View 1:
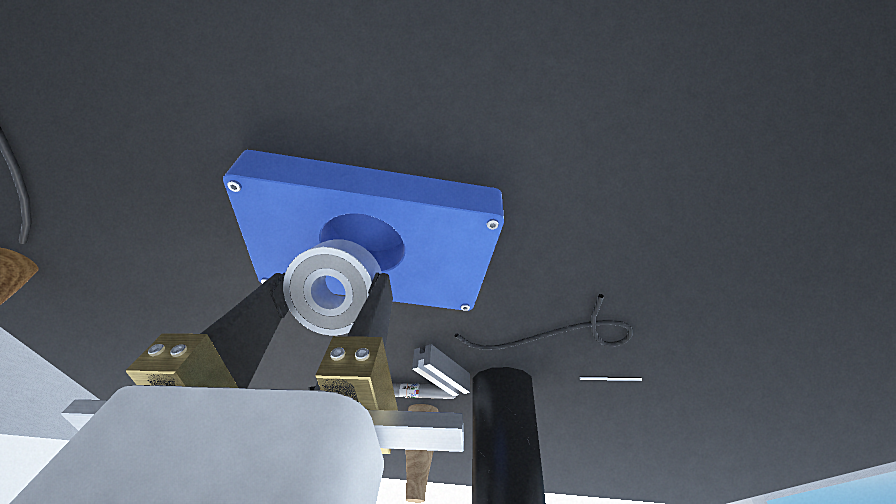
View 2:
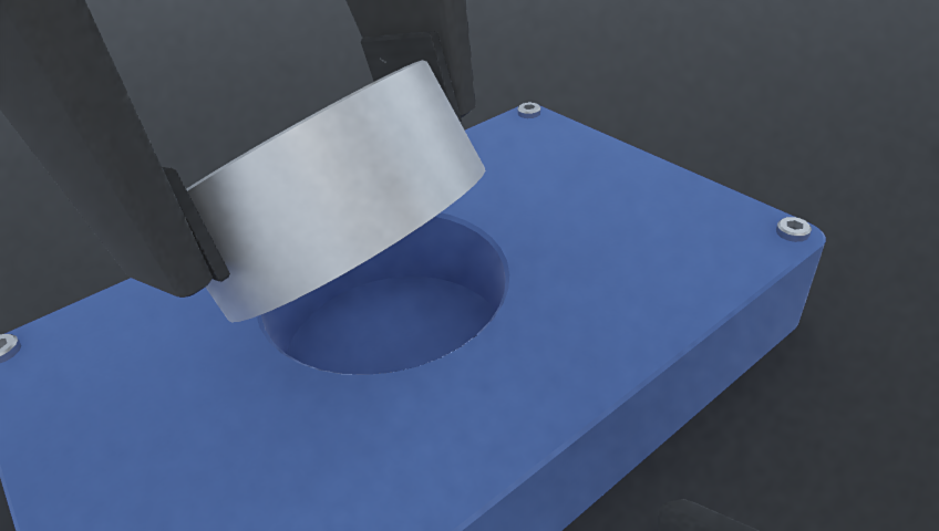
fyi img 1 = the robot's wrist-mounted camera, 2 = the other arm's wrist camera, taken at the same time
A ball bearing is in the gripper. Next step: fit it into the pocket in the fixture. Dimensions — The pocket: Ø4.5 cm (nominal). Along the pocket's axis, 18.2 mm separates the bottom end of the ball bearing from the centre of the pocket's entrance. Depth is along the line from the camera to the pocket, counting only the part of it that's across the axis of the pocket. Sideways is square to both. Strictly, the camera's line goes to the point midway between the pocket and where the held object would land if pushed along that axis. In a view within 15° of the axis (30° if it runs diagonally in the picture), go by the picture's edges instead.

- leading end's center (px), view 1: (341, 281)
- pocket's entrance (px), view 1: (362, 246)
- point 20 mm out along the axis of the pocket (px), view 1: (354, 274)
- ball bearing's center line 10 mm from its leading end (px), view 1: (334, 287)
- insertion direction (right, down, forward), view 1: [0.05, -0.72, 0.69]
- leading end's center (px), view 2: (358, 239)
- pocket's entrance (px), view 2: (383, 279)
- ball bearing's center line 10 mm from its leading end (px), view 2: (323, 182)
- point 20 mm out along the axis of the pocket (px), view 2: (365, 187)
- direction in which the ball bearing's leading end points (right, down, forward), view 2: [0.48, 0.84, 0.24]
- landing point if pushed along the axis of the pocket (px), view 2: (376, 324)
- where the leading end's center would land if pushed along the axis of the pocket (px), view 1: (349, 255)
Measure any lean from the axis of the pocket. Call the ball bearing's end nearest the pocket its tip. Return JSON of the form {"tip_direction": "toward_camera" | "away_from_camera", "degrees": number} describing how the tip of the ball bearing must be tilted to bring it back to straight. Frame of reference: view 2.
{"tip_direction": "away_from_camera", "degrees": 27}
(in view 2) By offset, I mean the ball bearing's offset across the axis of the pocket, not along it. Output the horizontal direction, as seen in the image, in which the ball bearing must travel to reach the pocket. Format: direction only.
right
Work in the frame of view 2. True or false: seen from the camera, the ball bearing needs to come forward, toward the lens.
False
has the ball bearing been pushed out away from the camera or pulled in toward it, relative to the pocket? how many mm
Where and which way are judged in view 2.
pulled in toward the camera, 11.6 mm
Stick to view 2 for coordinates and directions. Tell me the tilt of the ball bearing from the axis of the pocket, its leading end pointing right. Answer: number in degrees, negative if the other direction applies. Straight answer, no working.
20
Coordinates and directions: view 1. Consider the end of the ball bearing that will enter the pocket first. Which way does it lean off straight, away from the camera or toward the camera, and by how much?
Away from the camera, 31°
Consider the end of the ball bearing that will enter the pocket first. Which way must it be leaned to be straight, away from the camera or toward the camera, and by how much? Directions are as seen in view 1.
Toward the camera, 31°
